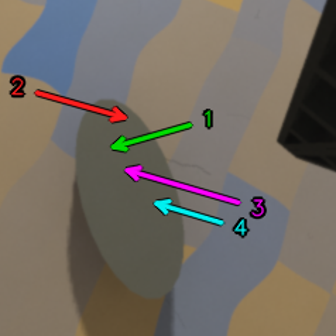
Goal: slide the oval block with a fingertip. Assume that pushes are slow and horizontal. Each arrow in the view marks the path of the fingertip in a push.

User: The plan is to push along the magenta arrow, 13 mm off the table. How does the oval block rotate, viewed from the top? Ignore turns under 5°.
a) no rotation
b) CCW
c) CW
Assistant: b
